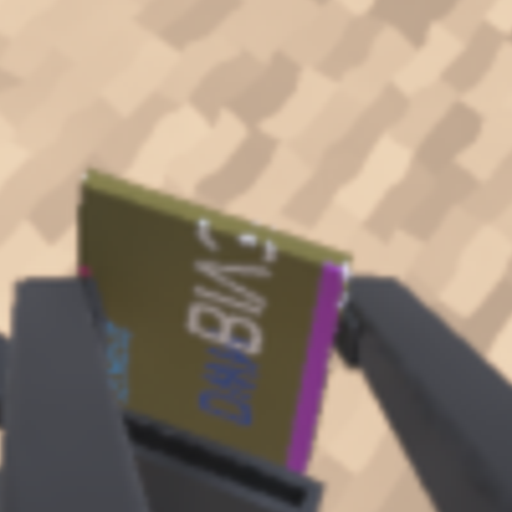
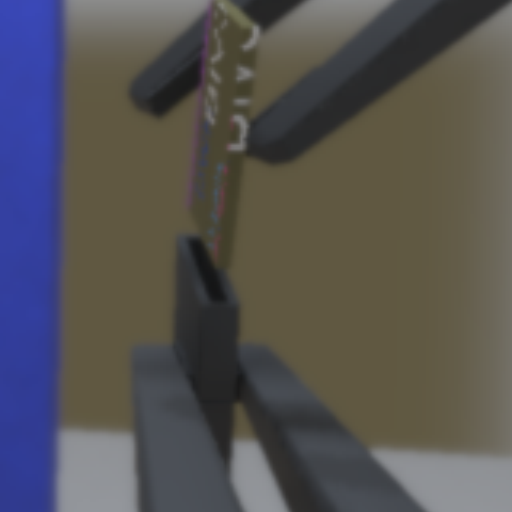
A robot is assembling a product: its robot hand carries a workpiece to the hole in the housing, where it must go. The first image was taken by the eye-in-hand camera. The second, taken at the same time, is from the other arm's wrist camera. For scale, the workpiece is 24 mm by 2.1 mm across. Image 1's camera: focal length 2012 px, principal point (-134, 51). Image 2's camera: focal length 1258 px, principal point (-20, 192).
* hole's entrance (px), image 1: (185, 451)
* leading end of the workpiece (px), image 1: (189, 423)
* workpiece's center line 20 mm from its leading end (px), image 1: (204, 300)
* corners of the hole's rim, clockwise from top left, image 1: (77, 397), (308, 488), (299, 507), (67, 414)
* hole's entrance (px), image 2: (206, 267)
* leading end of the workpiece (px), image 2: (207, 236)
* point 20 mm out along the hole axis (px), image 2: (211, 130)
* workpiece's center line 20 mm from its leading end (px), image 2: (223, 98)
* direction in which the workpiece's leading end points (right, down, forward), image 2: [-0.05, 0.95, 0.32]
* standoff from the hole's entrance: 4.6 mm
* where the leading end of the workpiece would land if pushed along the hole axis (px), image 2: (206, 267)
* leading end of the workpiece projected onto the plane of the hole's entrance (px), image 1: (185, 451)

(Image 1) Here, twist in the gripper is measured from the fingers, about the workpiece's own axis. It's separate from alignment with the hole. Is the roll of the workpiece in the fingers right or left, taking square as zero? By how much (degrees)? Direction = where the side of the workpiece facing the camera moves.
25.4° left

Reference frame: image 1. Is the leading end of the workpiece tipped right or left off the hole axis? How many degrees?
0.9° right

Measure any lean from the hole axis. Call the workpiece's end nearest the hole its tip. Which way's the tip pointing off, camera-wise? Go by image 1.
Away from the camera.
